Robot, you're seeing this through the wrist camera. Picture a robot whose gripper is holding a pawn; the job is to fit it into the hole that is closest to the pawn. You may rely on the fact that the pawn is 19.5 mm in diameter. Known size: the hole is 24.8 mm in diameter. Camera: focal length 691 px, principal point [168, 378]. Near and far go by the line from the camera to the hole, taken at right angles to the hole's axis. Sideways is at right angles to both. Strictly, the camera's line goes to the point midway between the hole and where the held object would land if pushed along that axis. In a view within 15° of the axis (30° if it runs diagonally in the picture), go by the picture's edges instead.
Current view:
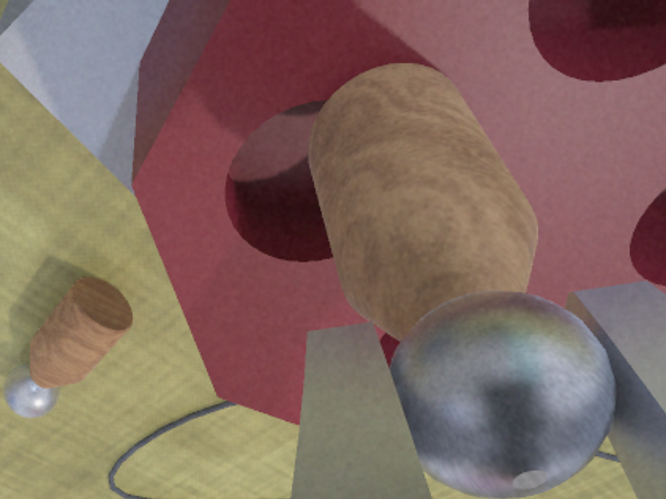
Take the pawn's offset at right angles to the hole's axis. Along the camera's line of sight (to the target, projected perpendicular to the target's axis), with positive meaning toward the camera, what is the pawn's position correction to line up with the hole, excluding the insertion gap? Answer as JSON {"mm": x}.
{"mm": -3}
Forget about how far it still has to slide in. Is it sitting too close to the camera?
Yes
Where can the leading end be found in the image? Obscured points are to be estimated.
[384, 138]
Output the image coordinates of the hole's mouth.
[316, 188]
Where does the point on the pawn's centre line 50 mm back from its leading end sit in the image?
[520, 456]
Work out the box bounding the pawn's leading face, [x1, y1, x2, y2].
[311, 65, 460, 201]
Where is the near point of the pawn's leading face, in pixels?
[365, 73]
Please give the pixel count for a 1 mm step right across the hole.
7.7
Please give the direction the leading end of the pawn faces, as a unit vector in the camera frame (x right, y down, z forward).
[0.00, -0.73, 0.68]
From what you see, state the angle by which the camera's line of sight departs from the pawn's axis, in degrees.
32.1°
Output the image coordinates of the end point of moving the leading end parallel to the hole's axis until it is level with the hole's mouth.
[383, 137]
